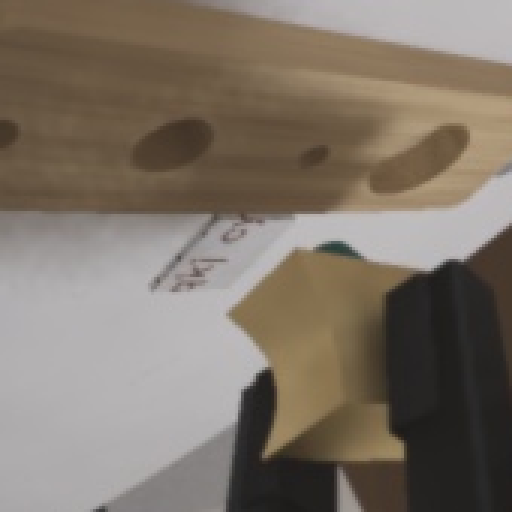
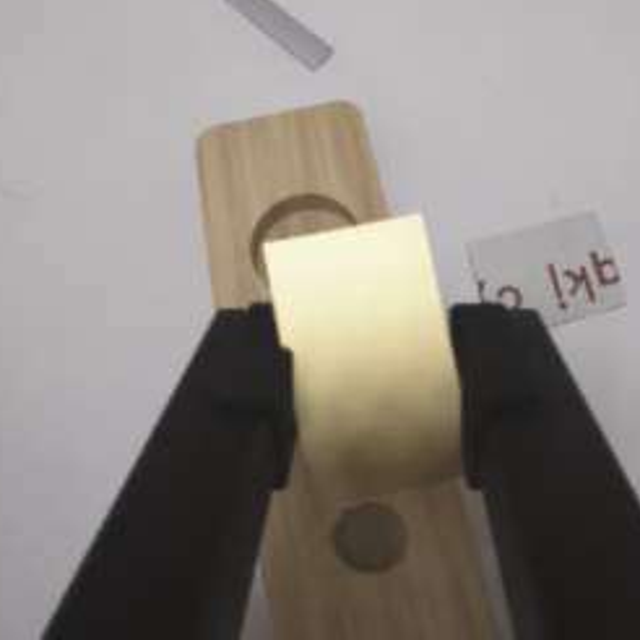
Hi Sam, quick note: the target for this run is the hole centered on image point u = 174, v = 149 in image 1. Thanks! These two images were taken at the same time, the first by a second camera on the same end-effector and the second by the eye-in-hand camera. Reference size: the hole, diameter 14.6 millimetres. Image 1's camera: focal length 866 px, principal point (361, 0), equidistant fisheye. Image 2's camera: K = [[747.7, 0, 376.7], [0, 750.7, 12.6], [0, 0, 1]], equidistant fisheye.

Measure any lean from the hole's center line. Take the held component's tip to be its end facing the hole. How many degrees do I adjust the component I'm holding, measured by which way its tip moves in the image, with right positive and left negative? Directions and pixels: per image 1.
-8°

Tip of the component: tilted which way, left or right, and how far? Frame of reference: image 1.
8° to the right

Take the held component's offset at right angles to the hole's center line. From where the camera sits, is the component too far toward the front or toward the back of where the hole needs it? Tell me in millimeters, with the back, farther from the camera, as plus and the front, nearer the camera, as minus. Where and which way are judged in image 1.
+30 mm

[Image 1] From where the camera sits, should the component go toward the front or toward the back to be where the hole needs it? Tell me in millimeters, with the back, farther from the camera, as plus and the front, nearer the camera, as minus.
-30 mm

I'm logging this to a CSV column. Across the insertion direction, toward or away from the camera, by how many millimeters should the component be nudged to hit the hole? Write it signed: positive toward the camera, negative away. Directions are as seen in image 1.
30

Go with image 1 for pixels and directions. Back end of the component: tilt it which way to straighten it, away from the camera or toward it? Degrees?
Away from the camera, 10°

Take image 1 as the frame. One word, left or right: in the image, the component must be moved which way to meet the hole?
left

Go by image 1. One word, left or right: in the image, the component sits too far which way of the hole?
right
